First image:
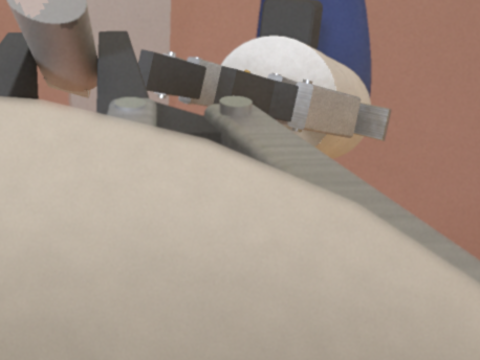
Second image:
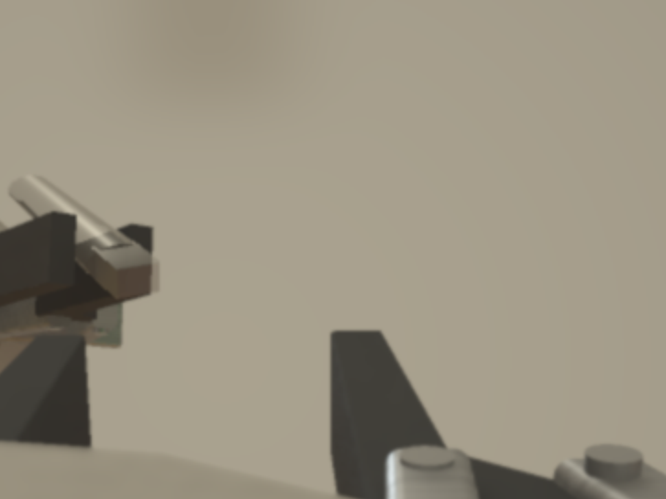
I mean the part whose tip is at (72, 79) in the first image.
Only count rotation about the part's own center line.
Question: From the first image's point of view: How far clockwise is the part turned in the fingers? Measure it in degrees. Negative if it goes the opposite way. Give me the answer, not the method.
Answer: 16

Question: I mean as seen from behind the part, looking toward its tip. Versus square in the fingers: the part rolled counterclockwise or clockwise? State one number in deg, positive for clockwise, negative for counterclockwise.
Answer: 16

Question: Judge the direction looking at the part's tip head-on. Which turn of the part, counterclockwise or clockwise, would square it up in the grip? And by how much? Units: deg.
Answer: Clockwise, 16 deg
